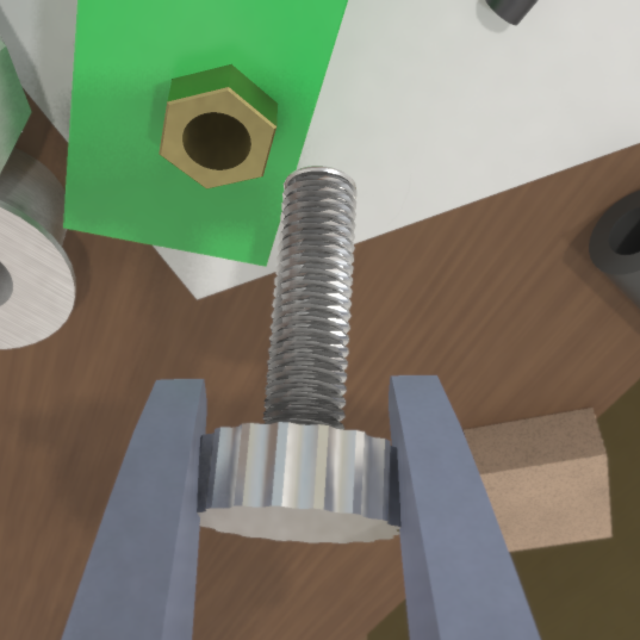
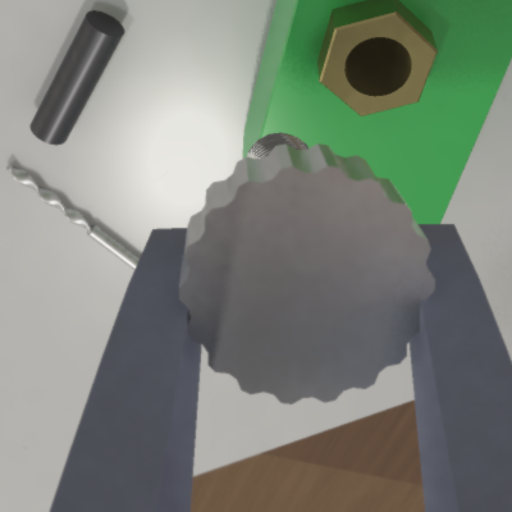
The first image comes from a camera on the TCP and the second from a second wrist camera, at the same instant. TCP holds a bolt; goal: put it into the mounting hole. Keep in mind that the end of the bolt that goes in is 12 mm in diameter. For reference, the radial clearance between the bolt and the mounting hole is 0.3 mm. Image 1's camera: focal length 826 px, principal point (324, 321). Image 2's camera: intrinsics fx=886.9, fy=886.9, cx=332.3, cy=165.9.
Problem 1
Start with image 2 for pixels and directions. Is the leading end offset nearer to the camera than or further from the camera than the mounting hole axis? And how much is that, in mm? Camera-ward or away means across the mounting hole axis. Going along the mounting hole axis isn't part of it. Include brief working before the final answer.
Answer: Image 2: leading end at (279, 165), mounting hole at (378, 67)
Image 1: leading end at (320, 184), mounting hole at (216, 142)
Let g be the gap along the axis, d the offset away from image 2's camera, and s the offset to the right in image 2
s ≈ -19.3 mm
In image 2 it looks 12.9 mm out along the axis: 0.5 g + 0.86 d + 0.1 s = 12.9
In image 1 it looks 4.0 mm out along the axis: 0.57 g - 0.79 d + 0.22 s = 4.0
Solving: g = 21.2 mm, d = 4.9 mm
So: 4.9 mm further
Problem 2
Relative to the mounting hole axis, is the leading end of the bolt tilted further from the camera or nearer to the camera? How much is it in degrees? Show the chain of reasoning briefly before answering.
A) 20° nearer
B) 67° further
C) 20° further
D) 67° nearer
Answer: If it were straight, the bolt would be seen about 35° from end-on
It's seen about 15° from end-on
Its back end leans 35 - 15 = 20° nearer to the camera, so its leading end points further from the camera
So: C
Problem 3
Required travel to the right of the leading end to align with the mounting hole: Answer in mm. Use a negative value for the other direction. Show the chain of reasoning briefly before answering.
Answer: Leading end at (279, 165), mounting hole at (378, 67)
Gap along the axis ≈ 21.4 mm
Pushed straight in, it lands at (278, 99)
Its miss has a component of 102.3 px to the left
Scale that way ≈ 5.31 px/mm
Offset = 102.3 / 5.31 = 19.3 mm
So: 19.3
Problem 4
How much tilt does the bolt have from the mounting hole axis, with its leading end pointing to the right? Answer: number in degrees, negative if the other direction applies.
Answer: -6
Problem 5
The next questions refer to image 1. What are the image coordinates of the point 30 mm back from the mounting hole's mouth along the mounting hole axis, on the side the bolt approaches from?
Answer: (202, 251)
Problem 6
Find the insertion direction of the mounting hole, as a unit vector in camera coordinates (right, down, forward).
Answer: [-0.01, -0.73, 0.69]
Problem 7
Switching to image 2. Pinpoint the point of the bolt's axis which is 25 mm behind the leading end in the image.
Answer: (290, 210)
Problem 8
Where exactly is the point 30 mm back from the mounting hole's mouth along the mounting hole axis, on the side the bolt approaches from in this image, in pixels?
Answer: (396, 159)
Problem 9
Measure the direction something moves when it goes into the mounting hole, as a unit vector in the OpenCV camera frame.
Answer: [-0.05, -0.58, 0.81]
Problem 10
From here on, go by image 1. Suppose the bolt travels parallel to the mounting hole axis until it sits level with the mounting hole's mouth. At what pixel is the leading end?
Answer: (319, 111)
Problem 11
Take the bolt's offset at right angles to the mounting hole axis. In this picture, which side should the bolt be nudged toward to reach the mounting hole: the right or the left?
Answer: It should be nudged toward the left.
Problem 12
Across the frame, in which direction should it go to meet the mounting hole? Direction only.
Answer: left
